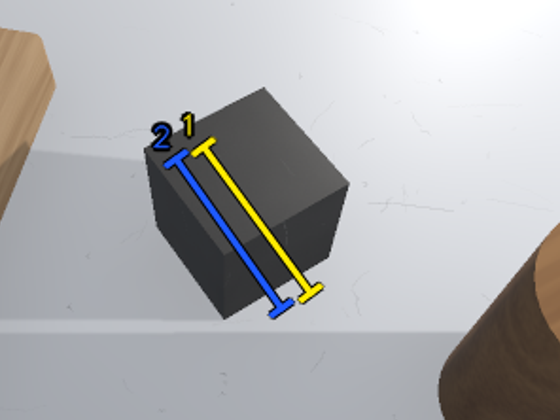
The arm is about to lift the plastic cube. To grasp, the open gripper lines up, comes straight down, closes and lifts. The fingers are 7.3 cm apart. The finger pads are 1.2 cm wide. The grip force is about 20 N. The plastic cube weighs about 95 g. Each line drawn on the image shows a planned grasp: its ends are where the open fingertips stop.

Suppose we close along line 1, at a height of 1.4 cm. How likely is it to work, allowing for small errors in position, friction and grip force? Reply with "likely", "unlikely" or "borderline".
likely
